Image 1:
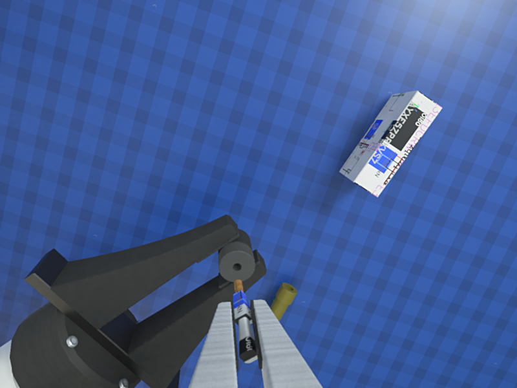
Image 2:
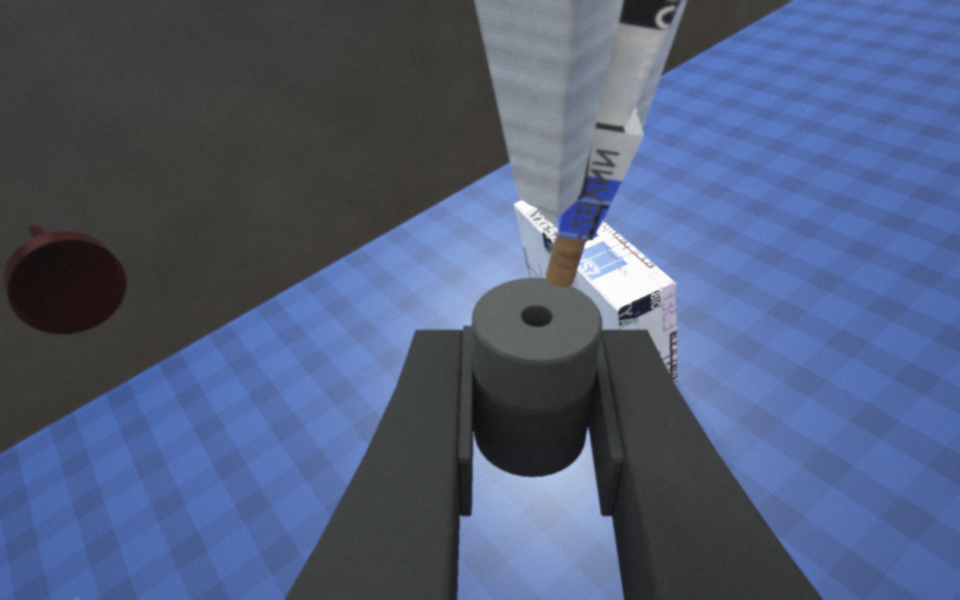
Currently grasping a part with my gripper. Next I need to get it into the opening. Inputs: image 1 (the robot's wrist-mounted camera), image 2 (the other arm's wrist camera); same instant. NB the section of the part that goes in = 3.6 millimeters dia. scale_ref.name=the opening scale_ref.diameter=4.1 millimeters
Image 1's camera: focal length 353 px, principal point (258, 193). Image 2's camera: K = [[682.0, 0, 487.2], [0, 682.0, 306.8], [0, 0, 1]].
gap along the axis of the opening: 7.6 mm
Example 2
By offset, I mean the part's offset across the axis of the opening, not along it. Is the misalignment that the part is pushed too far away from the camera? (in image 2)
No
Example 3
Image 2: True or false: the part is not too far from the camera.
True
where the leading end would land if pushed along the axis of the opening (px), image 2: (555, 325)
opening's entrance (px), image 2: (536, 315)
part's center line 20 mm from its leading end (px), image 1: (243, 318)
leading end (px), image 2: (559, 277)
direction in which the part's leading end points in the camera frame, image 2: [-0.15, 0.72, 0.68]
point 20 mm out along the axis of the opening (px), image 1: (240, 294)
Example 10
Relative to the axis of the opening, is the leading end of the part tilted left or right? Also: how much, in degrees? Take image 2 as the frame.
9° left
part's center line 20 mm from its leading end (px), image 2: (604, 128)
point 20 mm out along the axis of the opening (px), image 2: (545, 179)
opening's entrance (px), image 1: (237, 267)
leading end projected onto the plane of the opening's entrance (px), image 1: (236, 272)
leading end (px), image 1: (237, 282)
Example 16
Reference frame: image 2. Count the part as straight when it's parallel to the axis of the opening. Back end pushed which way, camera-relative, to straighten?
Away from the camera.
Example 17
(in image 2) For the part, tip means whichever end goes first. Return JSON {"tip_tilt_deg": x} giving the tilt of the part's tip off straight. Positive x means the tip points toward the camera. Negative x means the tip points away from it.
{"tip_tilt_deg": -2}
